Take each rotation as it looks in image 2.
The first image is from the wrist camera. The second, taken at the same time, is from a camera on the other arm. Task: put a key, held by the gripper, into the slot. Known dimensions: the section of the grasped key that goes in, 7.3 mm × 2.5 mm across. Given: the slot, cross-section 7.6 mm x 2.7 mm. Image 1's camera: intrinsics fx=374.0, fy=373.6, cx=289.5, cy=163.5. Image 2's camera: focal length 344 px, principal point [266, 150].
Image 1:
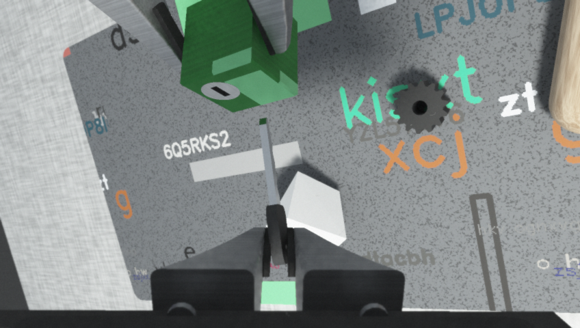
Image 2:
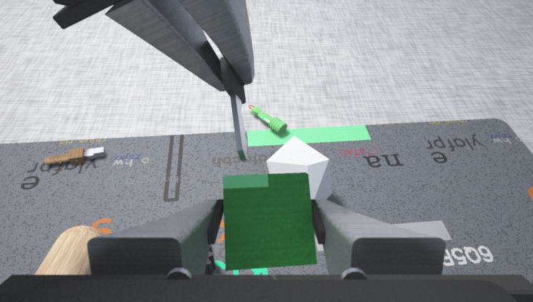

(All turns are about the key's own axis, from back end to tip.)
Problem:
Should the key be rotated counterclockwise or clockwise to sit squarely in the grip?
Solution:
Counterclockwise
